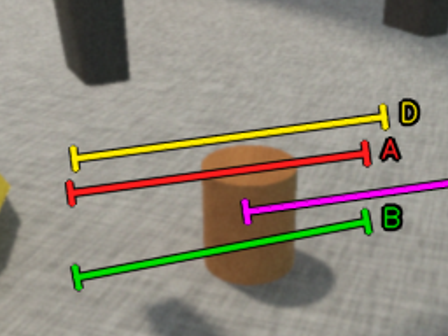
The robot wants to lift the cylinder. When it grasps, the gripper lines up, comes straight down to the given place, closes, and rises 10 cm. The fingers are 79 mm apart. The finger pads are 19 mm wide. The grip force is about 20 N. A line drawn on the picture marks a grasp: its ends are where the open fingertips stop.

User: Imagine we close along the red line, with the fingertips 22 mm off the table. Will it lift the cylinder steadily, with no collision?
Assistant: Yes
